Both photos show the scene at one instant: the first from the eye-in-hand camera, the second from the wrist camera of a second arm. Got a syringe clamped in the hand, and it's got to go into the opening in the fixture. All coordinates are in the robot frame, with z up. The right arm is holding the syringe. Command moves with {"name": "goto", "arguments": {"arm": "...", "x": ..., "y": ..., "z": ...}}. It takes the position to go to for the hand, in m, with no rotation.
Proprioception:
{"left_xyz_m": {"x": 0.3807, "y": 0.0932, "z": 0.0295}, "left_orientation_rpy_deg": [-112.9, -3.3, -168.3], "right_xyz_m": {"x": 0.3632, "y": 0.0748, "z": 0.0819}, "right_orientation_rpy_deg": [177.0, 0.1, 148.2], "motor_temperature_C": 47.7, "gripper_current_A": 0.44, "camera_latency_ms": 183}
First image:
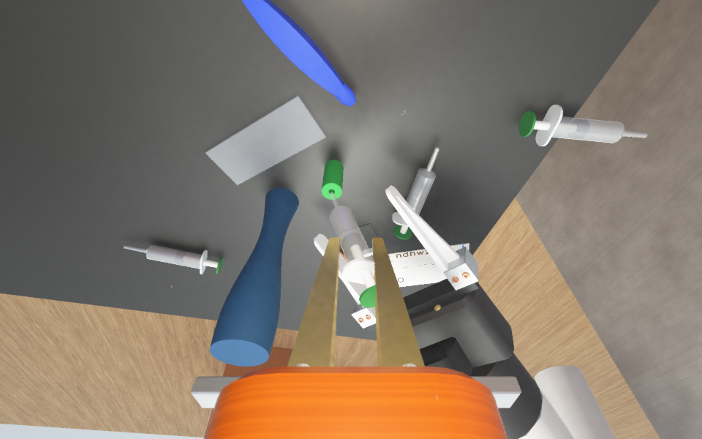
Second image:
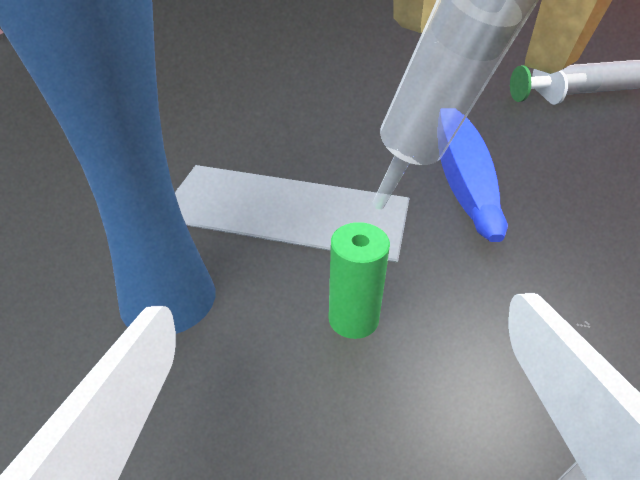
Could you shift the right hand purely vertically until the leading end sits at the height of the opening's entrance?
{"name": "goto", "arguments": {"arm": "right", "x": 0.3632, "y": 0.0748, "z": 0.0730}}
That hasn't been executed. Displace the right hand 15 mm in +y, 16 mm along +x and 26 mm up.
{"name": "goto", "arguments": {"arm": "right", "x": 0.3792, "y": 0.0898, "z": 0.1079}}
